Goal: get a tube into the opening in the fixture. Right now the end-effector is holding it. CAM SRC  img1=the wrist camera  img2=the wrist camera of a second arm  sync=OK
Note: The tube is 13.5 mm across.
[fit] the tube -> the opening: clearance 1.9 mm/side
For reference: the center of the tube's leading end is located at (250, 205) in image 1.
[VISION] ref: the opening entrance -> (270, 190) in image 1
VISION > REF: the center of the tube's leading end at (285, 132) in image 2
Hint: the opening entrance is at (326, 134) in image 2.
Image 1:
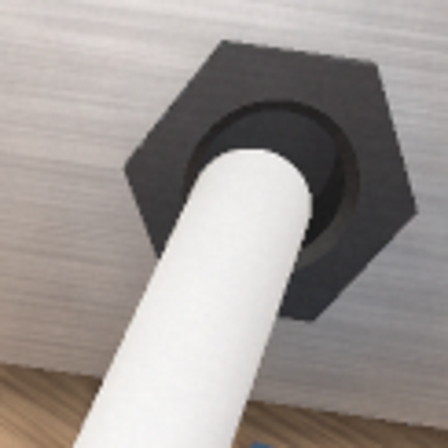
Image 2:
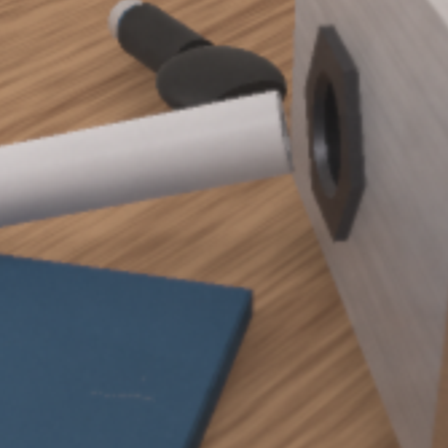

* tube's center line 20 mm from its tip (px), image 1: (213, 297)
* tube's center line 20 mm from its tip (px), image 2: (165, 155)
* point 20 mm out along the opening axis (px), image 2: (202, 144)
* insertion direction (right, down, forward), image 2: [1.00, -0.08, 0.02]
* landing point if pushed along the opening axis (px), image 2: (322, 129)
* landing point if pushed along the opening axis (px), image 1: (249, 189)

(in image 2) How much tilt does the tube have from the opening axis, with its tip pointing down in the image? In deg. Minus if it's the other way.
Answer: -7

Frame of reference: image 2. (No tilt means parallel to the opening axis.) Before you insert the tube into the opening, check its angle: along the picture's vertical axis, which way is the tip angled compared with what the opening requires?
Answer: Up

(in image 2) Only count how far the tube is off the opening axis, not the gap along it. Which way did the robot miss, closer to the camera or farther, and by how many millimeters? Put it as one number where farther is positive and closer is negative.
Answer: +2.2 mm

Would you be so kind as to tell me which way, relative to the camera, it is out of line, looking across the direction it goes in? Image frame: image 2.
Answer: Away from the camera

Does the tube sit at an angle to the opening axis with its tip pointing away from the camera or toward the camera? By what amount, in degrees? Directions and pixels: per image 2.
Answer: 15° toward

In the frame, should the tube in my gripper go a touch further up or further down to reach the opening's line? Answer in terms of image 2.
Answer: down

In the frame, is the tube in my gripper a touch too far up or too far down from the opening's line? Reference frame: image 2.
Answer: up
